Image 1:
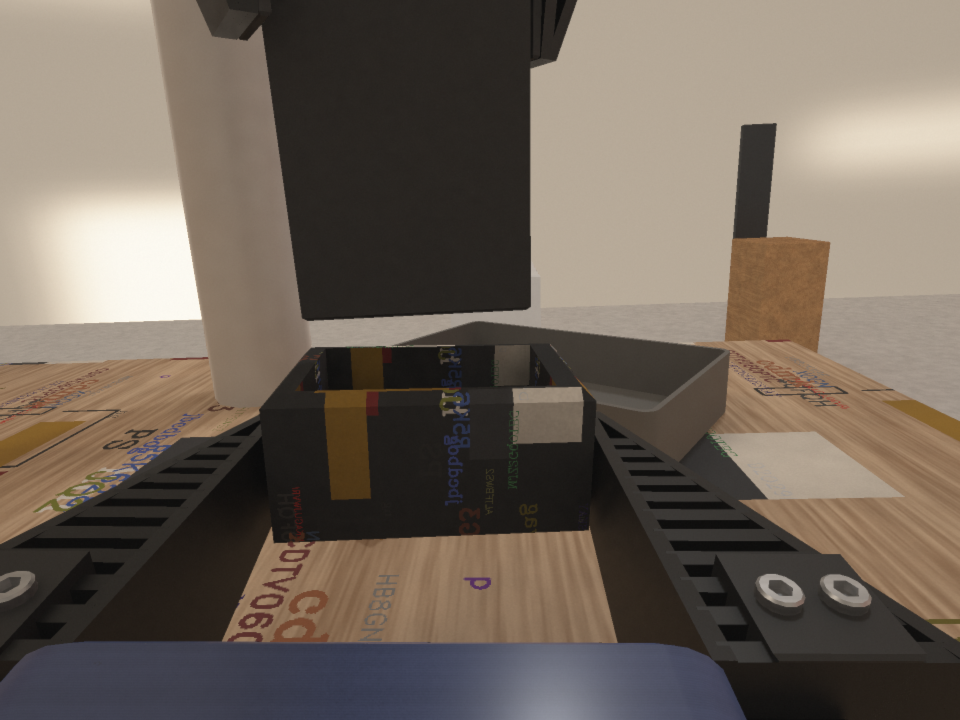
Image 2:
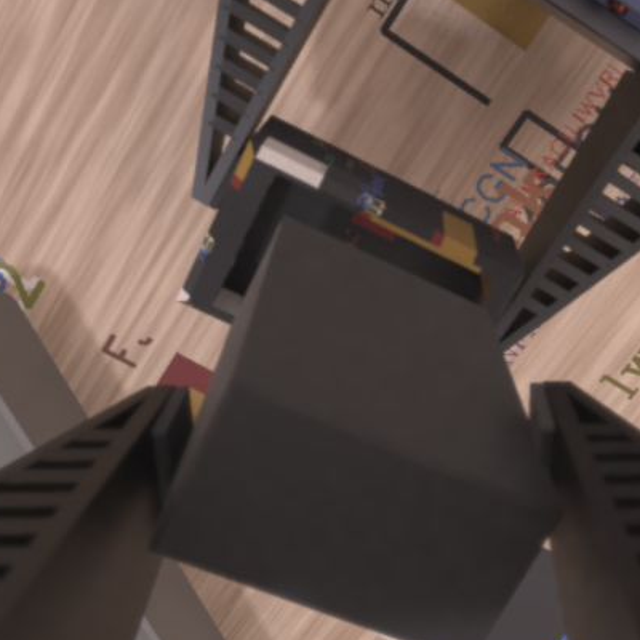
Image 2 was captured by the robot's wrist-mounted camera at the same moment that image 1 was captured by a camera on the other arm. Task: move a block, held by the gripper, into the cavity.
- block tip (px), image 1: (419, 301)
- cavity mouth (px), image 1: (428, 364)
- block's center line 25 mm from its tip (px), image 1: (411, 181)
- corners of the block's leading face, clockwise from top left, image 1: (328, 293), (510, 285), (526, 310), (307, 321)
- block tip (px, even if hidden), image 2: (359, 316)
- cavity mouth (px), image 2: (353, 293)
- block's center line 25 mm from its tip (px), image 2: (359, 365)
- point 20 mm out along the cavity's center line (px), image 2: (346, 329)
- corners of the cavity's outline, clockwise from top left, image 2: (274, 173), (494, 281), (425, 401), (212, 305)
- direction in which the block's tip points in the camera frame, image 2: [-0.10, -0.32, 0.94]
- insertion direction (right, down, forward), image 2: [-0.04, -0.35, 0.93]
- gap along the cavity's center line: 15 mm
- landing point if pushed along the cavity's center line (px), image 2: (364, 290)
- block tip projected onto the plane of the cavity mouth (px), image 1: (420, 367)

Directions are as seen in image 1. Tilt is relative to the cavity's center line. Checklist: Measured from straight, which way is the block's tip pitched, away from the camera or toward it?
The tip is pitched 3° away from the camera.

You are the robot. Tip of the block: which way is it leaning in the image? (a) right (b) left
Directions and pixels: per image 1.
a

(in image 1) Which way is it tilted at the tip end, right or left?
right

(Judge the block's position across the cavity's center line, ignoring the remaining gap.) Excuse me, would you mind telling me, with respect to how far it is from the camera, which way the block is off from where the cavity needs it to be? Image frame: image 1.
Too near the camera

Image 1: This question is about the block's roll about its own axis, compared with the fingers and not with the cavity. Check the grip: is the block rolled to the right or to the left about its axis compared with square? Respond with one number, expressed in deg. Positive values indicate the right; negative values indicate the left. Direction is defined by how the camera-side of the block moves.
-27

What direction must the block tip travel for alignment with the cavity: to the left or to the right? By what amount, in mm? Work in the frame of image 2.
2 mm left

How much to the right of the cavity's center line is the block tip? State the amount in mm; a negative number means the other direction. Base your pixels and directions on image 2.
2

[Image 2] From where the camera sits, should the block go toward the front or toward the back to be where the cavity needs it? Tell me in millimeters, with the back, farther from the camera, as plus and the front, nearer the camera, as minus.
+1 mm

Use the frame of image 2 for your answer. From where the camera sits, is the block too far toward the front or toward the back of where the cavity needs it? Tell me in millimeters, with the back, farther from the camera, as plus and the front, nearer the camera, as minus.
-1 mm

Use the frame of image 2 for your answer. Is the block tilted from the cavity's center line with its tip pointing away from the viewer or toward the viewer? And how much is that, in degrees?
3 degrees away

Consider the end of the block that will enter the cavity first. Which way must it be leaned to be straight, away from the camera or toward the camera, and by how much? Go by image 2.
Toward the camera, 3°
